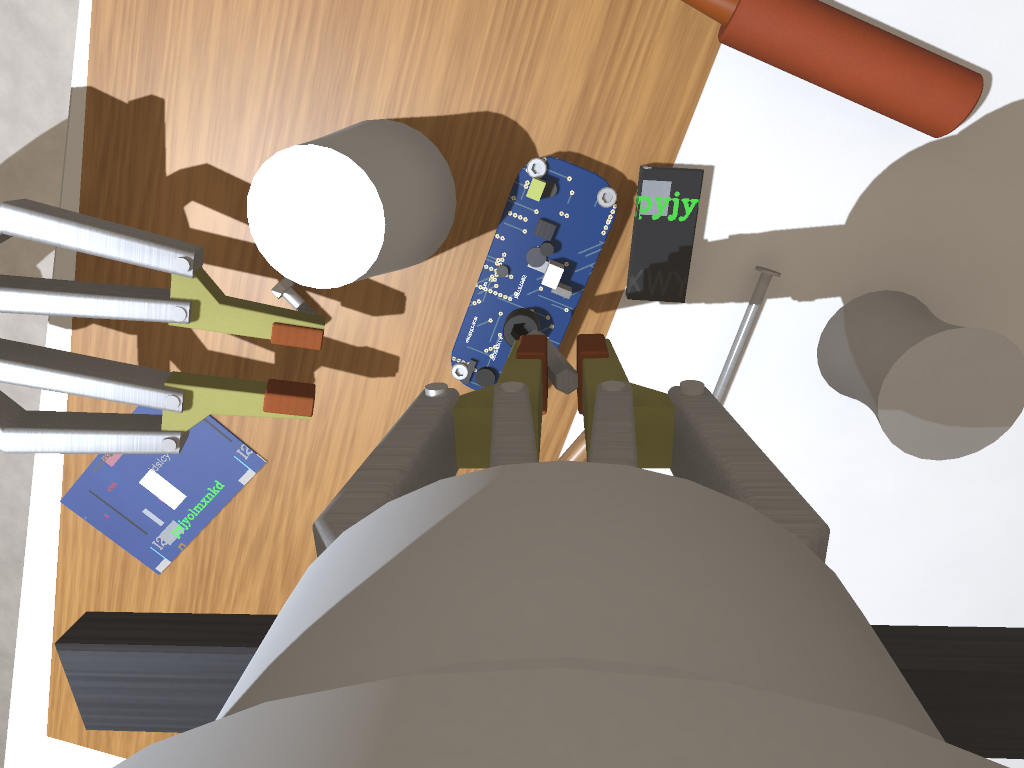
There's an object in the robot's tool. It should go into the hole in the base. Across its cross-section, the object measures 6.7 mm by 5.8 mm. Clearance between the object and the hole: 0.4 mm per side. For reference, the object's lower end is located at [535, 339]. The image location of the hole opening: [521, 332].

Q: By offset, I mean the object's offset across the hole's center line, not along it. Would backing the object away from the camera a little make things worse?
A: No

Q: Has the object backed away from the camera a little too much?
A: No

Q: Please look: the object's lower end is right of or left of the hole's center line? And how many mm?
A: Right, 5.1 mm

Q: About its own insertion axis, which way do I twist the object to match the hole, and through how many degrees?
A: Clockwise, through 23 degrees.

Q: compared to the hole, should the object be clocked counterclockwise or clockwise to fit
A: clockwise

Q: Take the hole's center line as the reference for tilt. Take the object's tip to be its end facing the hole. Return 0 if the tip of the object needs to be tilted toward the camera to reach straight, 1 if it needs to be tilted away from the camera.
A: 0

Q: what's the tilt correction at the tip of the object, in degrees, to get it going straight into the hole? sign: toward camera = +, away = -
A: +7°

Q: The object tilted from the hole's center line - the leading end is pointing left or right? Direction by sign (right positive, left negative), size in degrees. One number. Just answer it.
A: -9
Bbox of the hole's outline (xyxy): [510, 322, 531, 341]
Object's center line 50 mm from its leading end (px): [564, 377]
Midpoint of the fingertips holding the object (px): [562, 363]
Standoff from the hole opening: 16.1 mm
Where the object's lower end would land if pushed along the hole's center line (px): [536, 325]
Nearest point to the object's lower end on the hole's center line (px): [518, 346]
